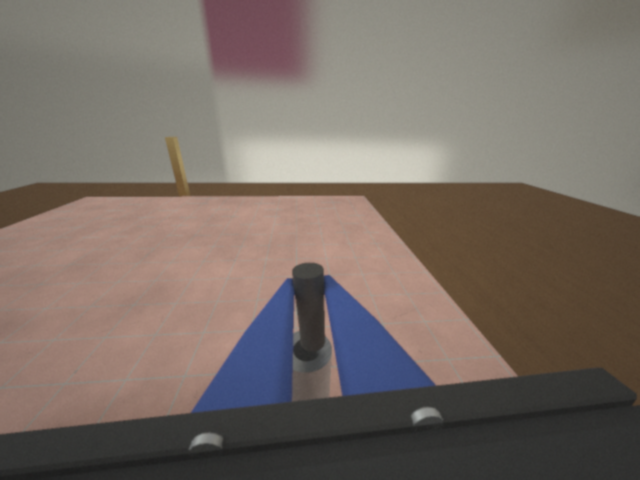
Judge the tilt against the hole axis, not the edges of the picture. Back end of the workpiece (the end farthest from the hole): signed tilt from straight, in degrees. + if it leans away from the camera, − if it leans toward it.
4°
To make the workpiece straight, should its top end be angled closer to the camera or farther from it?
It should be angled closer to the camera.
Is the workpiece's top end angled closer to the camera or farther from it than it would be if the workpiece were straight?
It's angled farther from the camera.
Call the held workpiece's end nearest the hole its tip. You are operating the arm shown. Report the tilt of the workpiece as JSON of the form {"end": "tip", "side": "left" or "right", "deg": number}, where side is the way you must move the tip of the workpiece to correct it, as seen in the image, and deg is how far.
{"end": "tip", "side": "left", "deg": 3}
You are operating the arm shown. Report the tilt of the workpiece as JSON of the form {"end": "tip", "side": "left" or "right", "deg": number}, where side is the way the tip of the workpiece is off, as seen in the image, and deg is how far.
{"end": "tip", "side": "right", "deg": 3}
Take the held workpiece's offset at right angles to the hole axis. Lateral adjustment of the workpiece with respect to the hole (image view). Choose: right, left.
Left
